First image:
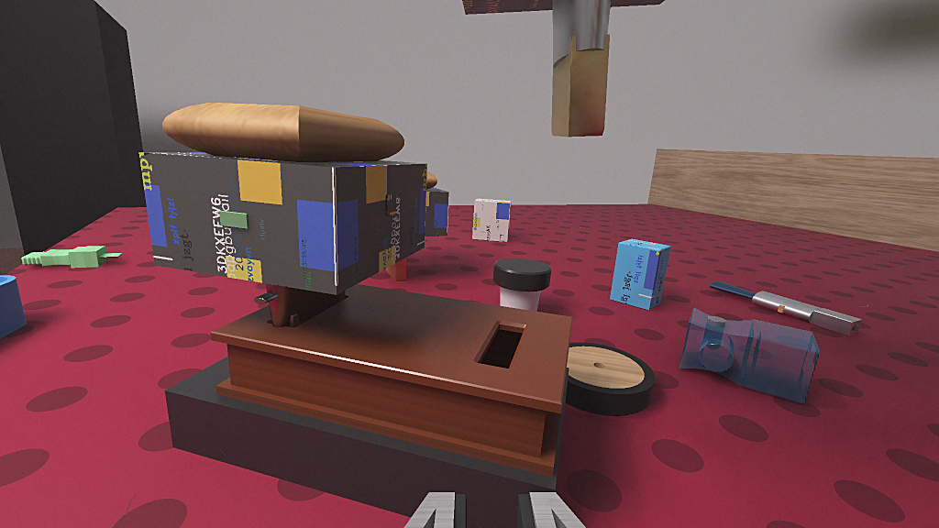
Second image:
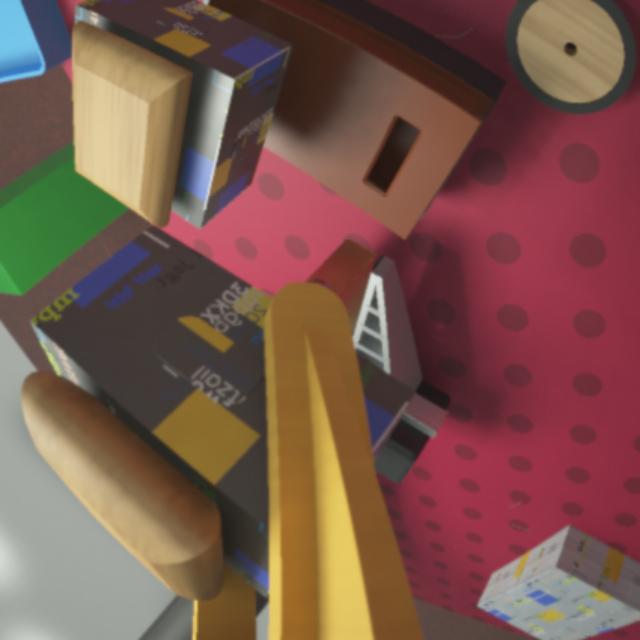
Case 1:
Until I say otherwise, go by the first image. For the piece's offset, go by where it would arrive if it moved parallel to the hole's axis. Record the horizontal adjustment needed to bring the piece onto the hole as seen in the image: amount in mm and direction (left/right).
13 mm left
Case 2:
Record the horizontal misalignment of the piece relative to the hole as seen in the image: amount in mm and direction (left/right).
13 mm right
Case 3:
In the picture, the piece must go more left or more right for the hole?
More left
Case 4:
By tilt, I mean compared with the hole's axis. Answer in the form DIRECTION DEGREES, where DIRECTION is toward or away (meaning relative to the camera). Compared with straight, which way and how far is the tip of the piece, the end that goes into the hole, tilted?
away 3
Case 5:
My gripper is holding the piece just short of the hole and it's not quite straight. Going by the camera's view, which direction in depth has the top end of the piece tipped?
Toward the camera
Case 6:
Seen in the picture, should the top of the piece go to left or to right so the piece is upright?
right
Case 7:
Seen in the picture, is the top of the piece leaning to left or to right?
left
